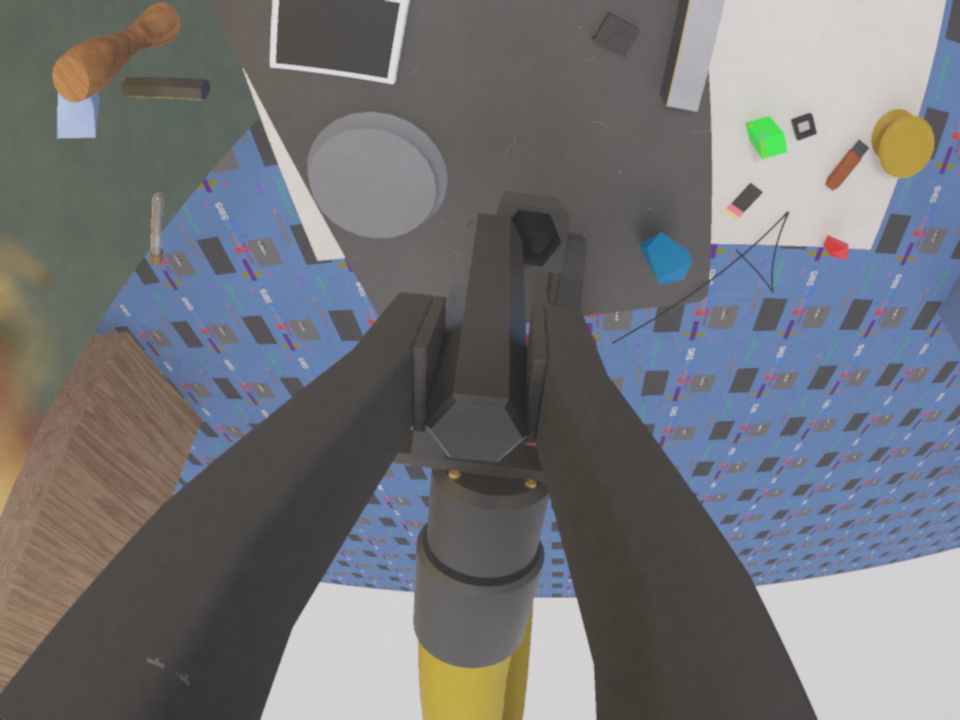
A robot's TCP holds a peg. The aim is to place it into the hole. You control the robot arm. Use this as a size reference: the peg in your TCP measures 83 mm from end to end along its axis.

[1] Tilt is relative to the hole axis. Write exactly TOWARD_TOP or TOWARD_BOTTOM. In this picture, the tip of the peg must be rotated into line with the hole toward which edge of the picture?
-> TOWARD_BOTTOM
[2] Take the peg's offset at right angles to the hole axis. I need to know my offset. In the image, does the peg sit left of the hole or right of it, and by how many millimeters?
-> Left of it, 12.1 mm
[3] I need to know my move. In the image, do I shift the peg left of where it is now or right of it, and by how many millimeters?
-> Right of it, 12.1 mm
